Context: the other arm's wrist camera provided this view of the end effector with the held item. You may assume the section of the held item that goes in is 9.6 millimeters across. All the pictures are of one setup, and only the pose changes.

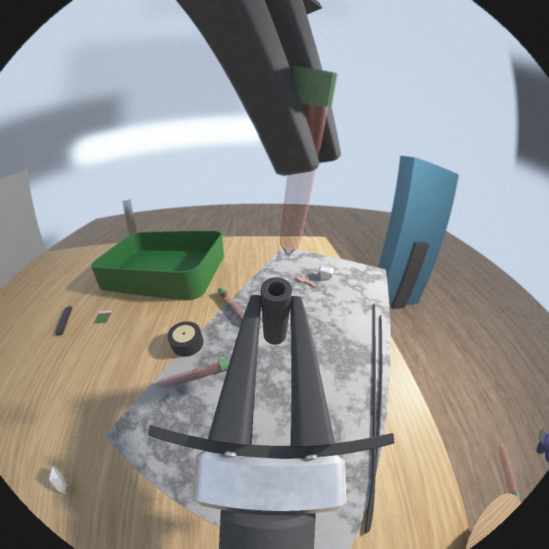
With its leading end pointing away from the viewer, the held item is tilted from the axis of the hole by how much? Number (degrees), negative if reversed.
9
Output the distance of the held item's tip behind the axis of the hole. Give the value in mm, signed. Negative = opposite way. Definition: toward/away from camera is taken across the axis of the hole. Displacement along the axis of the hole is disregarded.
-0.8
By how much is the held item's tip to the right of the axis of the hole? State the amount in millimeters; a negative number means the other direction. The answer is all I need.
5.4
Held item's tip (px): [287, 253]
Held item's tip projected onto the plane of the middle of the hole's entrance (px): [285, 290]
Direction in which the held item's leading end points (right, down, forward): [-0.05, 0.55, 0.83]

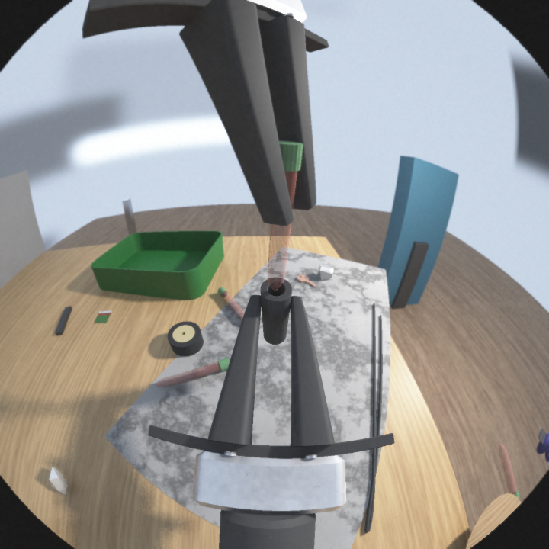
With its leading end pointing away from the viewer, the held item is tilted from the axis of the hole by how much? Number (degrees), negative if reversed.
-5
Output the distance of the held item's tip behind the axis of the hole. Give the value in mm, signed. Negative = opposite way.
-1.5
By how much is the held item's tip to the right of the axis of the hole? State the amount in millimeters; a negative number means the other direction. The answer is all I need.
-0.9
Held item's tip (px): [274, 289]
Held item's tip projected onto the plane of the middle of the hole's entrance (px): [274, 290]
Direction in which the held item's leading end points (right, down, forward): [-0.06, 0.74, 0.68]

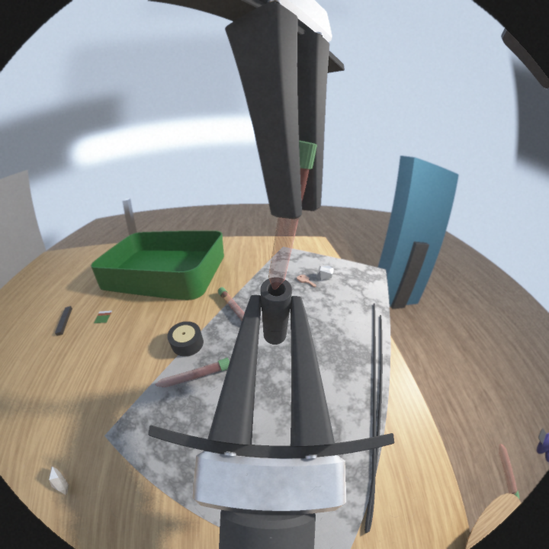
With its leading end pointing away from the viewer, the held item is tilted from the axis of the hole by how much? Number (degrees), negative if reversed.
-8
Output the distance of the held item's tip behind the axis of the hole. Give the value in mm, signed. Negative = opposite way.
-1.2
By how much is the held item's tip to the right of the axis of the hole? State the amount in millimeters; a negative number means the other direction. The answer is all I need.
-1.1
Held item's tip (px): [274, 288]
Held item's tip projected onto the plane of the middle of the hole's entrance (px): [274, 290]
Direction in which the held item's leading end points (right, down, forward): [-0.14, 0.77, 0.63]
